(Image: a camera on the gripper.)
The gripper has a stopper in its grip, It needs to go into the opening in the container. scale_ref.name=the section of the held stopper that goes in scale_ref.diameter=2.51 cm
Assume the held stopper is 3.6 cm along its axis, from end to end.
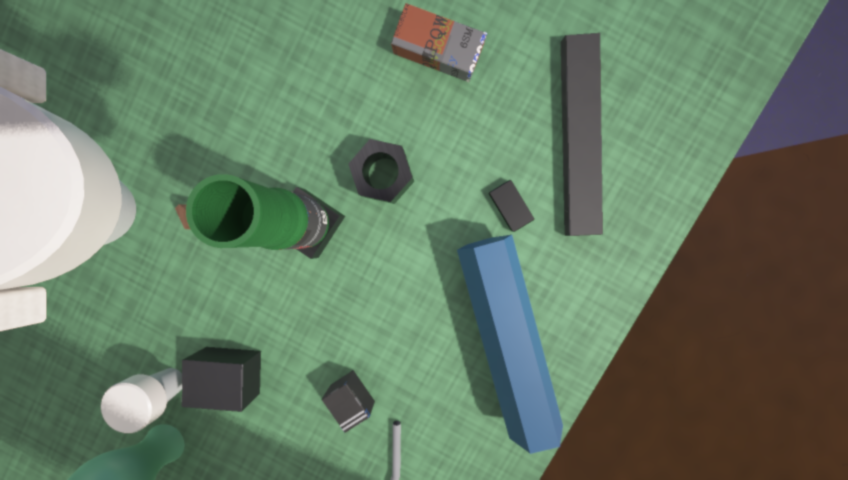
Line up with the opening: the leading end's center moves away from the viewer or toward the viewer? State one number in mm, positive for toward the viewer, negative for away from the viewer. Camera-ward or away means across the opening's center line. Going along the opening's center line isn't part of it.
+3.2

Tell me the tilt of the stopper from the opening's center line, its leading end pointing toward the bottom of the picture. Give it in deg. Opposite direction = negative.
+3

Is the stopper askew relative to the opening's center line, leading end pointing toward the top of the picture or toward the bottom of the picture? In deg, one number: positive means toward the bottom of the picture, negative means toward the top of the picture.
+3

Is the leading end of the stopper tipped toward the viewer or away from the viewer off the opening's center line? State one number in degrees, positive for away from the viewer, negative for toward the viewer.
+21

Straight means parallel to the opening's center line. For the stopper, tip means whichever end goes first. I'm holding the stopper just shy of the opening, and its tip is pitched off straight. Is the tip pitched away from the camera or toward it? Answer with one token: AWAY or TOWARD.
AWAY

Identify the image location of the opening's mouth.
(222, 211)

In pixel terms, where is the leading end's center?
(85, 207)

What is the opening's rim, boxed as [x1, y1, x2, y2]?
[191, 180, 253, 242]

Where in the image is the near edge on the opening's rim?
(253, 214)

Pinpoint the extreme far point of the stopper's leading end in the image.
(29, 200)

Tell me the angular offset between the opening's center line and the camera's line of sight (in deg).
34

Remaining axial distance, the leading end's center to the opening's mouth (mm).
47.4 mm

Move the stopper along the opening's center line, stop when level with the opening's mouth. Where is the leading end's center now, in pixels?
(214, 220)
